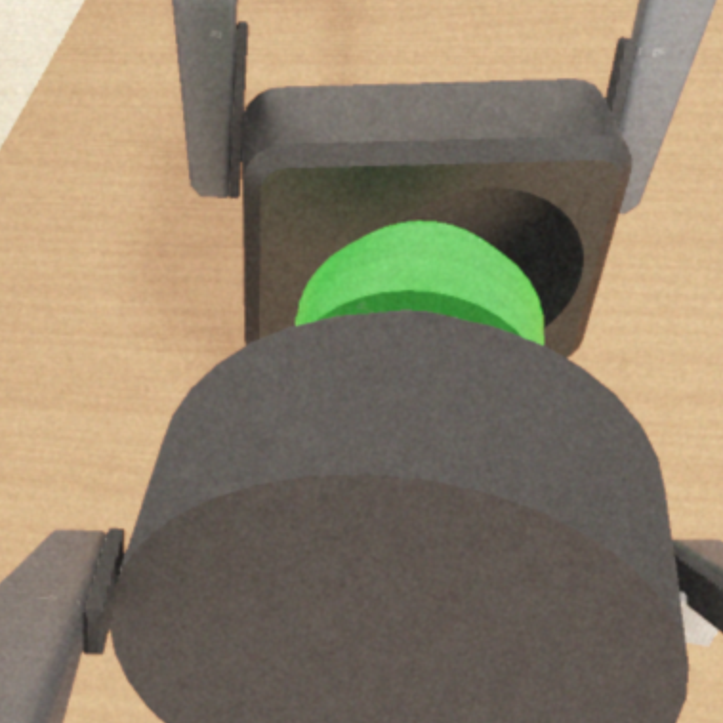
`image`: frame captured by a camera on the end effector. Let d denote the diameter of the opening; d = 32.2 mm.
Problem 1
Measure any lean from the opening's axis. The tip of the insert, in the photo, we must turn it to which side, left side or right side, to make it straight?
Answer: left
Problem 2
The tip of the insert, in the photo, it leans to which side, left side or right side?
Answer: right
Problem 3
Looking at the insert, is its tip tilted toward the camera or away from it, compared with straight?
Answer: away
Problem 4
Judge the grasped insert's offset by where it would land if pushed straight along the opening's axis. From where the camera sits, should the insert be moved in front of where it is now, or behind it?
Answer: behind
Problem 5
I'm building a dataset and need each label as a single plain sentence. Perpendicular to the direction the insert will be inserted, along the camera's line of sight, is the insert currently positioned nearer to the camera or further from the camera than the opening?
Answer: It is positioned nearer to the camera.
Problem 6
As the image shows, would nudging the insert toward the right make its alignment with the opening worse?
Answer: No
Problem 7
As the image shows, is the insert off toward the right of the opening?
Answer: No
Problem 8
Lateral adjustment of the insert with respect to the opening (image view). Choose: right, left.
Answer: Right
